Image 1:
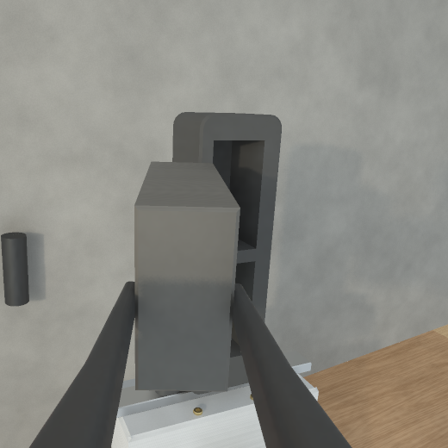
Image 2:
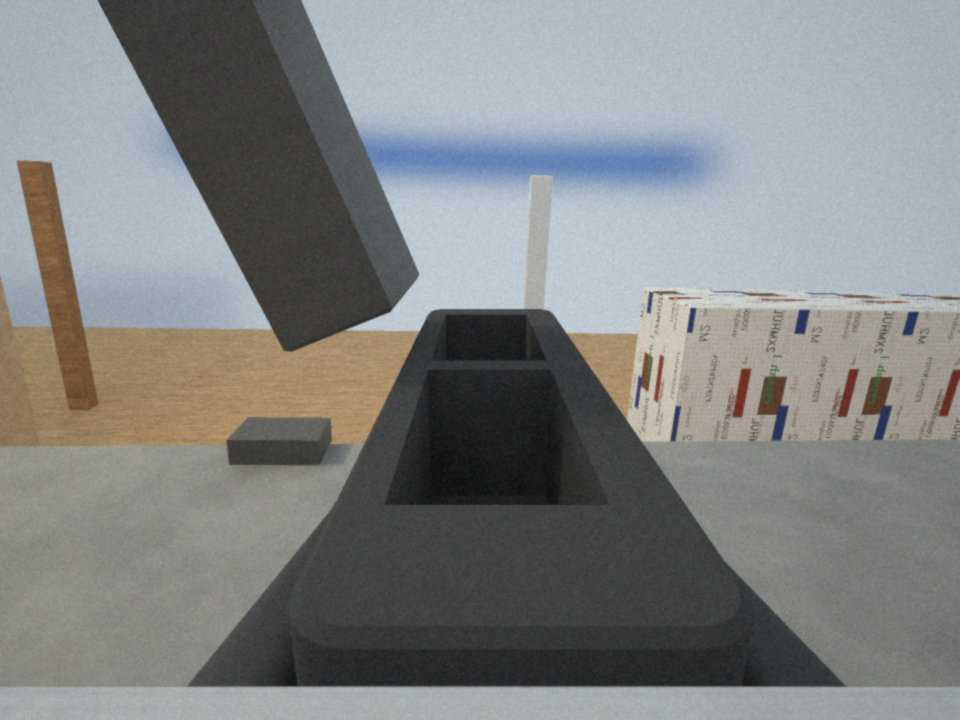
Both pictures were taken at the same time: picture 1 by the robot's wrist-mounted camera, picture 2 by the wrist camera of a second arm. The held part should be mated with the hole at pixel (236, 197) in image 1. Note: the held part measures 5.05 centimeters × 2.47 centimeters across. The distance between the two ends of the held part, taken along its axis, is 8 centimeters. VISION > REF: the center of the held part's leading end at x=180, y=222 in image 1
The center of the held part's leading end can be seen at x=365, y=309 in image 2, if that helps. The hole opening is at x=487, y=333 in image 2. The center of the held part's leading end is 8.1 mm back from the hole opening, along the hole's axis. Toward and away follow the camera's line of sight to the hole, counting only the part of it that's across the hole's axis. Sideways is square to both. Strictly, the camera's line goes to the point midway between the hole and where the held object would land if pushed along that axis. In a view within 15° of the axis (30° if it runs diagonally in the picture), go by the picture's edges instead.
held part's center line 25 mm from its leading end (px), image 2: x=320, y=213
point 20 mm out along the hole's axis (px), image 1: x=259, y=207
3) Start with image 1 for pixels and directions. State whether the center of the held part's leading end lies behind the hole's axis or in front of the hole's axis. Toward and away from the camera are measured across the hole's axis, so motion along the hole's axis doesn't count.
in front
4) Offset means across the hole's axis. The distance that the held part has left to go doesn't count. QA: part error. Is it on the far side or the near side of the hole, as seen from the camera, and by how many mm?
Near side, 24.4 mm
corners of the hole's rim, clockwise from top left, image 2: x=445, y=314, x=526, y=314, x=546, y=360, x=430, y=360
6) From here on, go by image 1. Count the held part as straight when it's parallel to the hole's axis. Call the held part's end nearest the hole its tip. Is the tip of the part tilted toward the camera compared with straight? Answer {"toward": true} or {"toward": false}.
{"toward": false}
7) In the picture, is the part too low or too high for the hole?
It's too low in the picture.
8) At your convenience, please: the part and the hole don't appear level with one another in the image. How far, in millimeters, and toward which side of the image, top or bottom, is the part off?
Toward the bottom, 20.4 mm
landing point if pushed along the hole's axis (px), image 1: x=173, y=217
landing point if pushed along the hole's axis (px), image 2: x=367, y=340
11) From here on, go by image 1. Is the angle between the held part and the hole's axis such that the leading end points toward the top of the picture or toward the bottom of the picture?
up
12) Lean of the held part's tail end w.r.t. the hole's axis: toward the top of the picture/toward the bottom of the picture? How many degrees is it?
10° down
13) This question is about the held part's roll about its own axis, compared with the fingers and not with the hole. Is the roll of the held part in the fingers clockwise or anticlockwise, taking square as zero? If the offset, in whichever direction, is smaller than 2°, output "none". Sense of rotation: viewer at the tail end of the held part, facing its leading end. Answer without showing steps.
none
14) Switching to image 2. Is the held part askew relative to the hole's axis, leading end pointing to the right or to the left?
right
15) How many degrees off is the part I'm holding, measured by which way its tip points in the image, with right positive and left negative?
22°
